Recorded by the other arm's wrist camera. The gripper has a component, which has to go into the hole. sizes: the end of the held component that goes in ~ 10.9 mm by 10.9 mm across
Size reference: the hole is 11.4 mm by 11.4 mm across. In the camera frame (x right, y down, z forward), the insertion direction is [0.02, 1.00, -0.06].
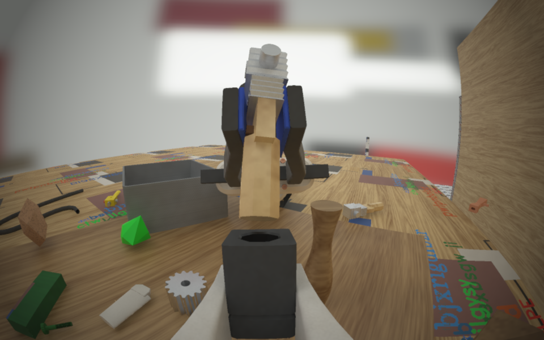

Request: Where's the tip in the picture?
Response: (258, 218)
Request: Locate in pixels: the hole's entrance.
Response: (259, 236)
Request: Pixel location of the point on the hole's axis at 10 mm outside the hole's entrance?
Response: (258, 204)
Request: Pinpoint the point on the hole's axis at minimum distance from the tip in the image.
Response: (259, 216)
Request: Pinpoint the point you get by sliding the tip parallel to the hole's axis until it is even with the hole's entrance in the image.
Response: (259, 240)
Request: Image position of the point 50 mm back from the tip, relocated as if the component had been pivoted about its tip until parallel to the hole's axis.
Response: (257, 56)
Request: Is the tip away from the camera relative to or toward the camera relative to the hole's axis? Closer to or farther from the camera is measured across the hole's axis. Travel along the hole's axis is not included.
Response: toward
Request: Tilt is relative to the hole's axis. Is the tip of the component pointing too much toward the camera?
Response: Yes
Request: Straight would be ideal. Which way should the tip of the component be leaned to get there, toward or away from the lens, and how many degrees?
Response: Away from the lens, 17.4°
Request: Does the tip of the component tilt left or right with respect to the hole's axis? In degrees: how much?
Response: left, 3.2°
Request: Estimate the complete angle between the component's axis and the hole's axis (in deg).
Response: 17.7°
